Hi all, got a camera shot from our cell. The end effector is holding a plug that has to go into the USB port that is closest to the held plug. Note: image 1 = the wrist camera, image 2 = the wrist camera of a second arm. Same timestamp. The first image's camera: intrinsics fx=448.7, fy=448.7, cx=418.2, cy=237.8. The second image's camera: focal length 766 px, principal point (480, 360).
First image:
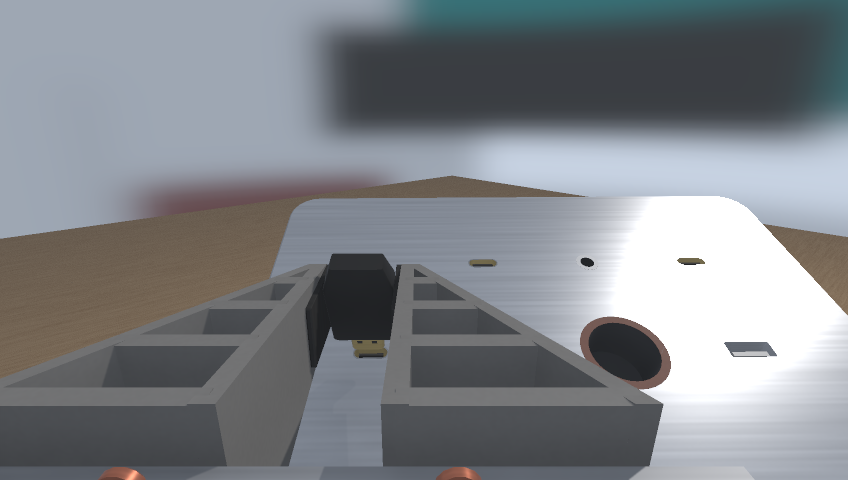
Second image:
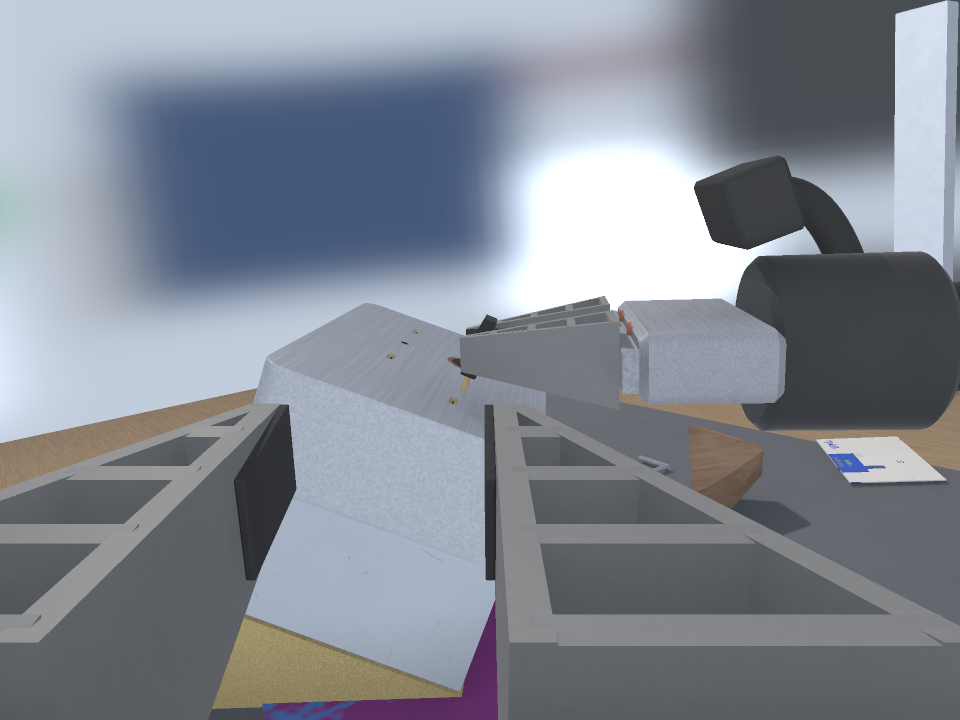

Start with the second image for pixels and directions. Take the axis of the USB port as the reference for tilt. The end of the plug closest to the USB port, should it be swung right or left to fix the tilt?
It should be swung right.
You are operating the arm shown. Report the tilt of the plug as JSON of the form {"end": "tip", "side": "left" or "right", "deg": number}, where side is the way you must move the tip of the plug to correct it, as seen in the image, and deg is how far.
{"end": "tip", "side": "right", "deg": 2}
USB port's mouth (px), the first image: (370, 352)
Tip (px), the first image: (368, 345)
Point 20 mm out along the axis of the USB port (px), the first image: (365, 304)
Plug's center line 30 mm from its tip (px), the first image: (357, 265)
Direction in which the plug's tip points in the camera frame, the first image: [0.00, 0.73, 0.68]
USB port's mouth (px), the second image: (453, 400)
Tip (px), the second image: (463, 388)
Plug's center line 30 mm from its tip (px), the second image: (489, 321)
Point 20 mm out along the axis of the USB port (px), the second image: (468, 356)
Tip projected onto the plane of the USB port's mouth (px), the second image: (458, 402)
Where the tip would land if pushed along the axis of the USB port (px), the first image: (370, 359)
